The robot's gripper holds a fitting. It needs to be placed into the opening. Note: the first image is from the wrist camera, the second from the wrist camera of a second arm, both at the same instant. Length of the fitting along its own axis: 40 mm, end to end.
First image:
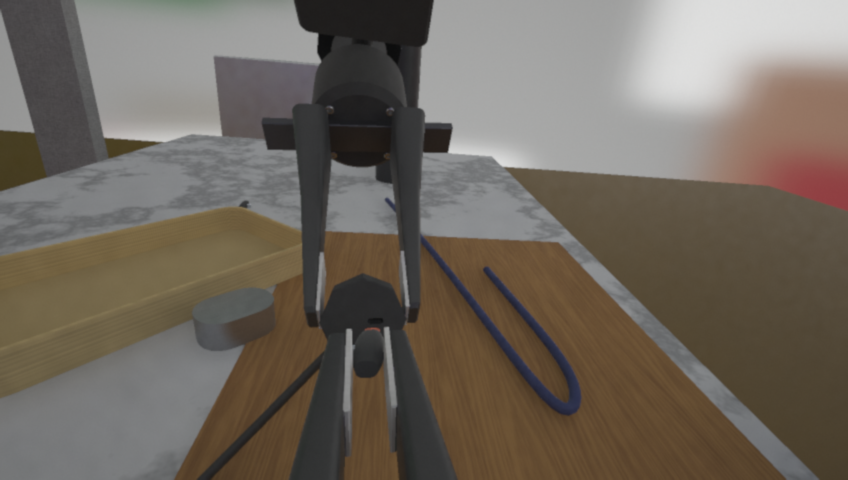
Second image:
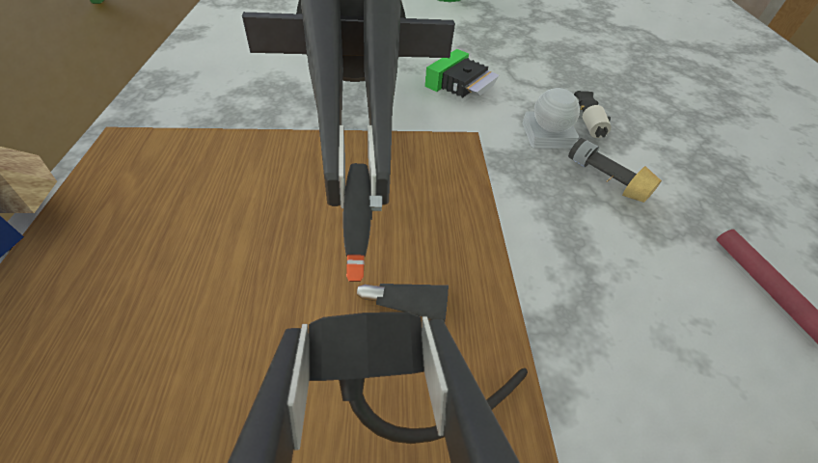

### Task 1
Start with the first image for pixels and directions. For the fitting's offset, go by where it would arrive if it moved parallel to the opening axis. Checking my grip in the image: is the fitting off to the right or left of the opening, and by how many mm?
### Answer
Left, 1.6 mm
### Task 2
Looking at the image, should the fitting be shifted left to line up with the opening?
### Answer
No
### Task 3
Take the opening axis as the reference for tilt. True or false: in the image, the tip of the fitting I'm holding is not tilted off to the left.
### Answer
True
